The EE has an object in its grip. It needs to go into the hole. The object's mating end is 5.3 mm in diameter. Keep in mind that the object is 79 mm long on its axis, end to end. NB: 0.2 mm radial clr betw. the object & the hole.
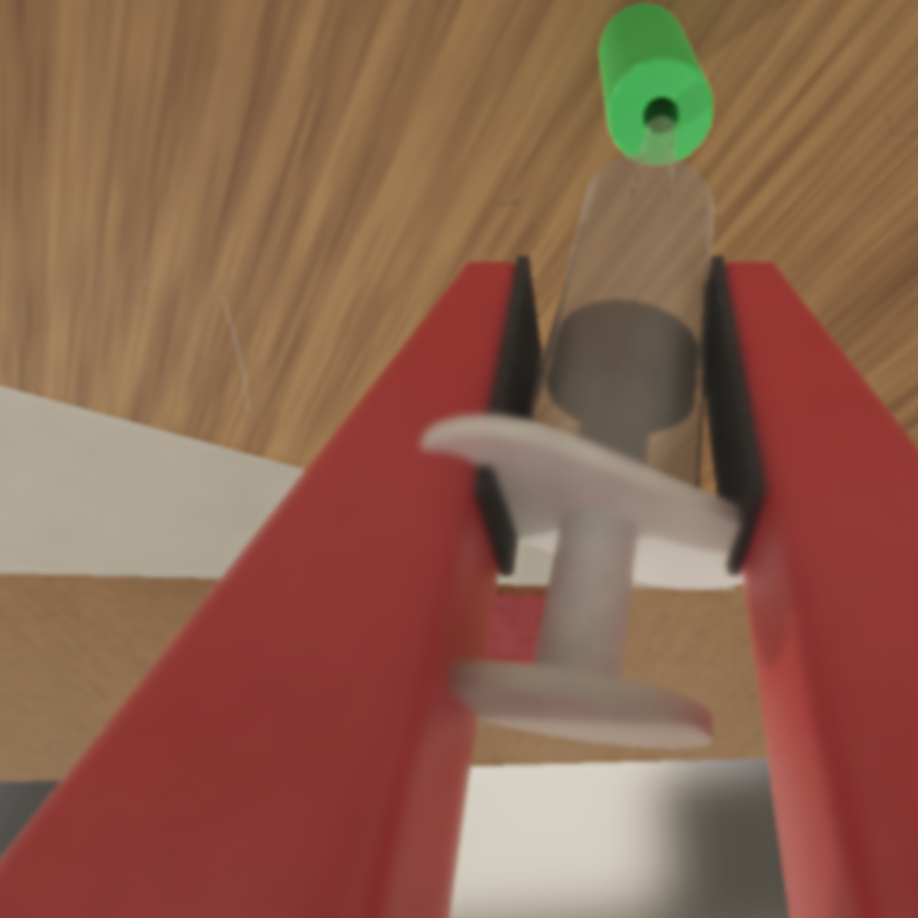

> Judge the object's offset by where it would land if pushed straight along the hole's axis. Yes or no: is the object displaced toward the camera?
No
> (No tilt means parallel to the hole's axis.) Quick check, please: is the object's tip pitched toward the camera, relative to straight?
Yes
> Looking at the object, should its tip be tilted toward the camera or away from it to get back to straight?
away
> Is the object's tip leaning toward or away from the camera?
It's leaning toward the camera.
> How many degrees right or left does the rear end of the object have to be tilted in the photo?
13° right.
